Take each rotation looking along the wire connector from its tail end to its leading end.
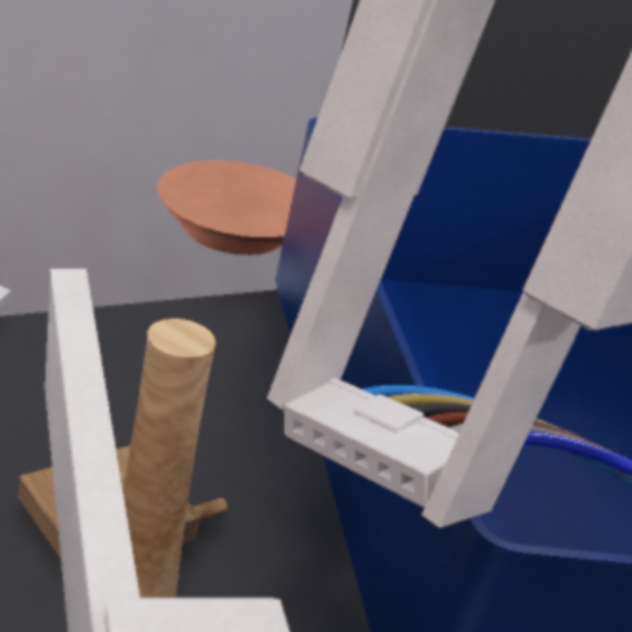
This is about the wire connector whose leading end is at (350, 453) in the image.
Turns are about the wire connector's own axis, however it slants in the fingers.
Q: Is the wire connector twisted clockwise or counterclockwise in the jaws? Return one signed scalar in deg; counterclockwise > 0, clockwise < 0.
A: -12.7
